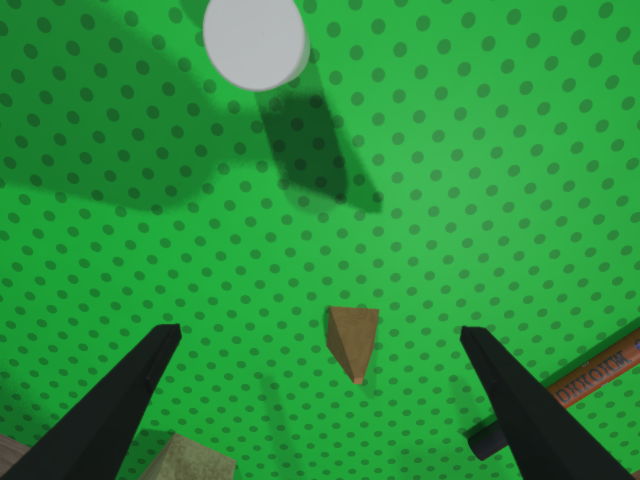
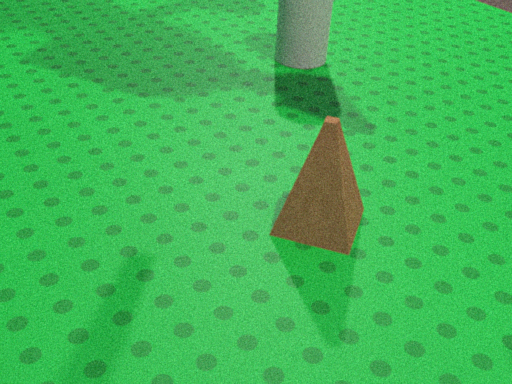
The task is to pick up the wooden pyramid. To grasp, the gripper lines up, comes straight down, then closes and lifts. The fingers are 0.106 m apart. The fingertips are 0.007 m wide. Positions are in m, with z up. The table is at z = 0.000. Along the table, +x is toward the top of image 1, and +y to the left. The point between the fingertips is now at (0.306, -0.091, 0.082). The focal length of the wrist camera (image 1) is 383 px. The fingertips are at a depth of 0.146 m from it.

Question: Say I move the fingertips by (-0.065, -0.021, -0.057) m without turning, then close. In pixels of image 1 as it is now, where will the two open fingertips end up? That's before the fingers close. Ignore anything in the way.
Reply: (266, 360) and (447, 361)

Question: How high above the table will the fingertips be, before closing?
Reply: 0.025 m

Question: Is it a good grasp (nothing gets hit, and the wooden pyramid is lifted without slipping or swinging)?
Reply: Yes

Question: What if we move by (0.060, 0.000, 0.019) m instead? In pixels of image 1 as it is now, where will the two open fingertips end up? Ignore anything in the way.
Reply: (123, 192) and (517, 195)
